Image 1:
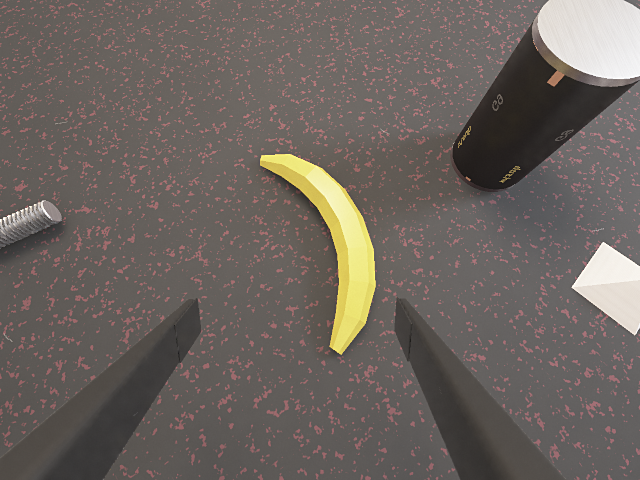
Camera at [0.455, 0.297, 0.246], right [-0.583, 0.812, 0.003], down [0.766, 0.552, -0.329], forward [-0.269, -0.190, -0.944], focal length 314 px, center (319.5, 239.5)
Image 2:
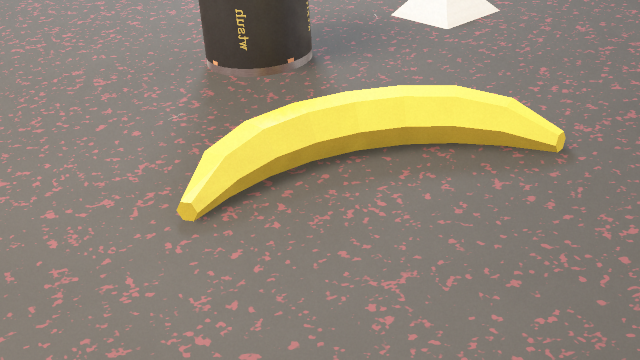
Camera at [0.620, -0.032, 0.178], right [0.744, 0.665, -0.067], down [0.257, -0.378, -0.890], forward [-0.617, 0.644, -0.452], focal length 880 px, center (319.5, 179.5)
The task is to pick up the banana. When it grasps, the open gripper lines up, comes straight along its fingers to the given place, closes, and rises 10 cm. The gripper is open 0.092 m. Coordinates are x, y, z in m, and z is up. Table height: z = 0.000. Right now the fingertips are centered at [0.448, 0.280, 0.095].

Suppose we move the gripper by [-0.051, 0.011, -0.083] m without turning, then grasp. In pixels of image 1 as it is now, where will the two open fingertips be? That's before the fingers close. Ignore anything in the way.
[296, 278] and [417, 277]

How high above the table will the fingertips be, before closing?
0.012 m

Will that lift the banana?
Yes
